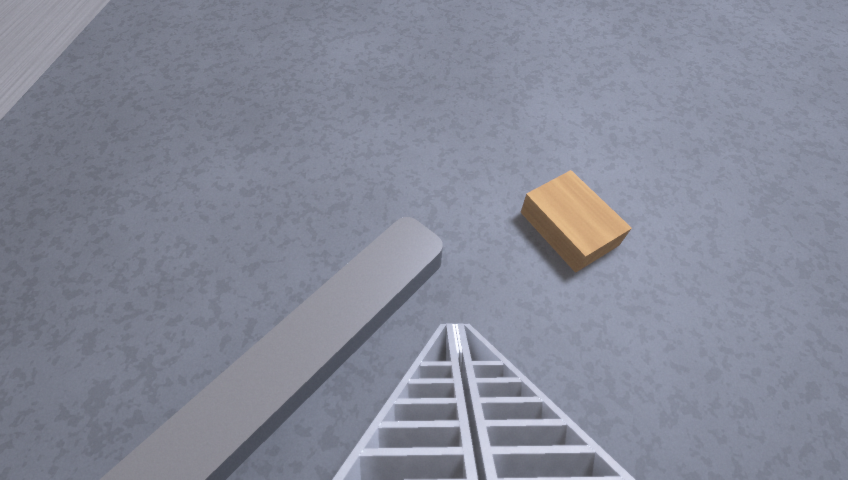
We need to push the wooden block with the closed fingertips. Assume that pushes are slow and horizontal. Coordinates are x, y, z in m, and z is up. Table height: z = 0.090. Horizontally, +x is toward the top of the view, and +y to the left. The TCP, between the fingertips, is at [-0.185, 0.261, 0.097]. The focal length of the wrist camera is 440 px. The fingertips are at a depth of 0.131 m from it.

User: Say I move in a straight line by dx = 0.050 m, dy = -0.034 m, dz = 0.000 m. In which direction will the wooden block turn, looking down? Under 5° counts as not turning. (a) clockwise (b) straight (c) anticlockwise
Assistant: a

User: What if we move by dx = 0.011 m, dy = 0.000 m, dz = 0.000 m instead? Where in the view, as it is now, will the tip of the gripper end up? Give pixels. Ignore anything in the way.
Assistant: [453, 308]

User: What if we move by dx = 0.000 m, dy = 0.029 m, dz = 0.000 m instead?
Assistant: [356, 342]
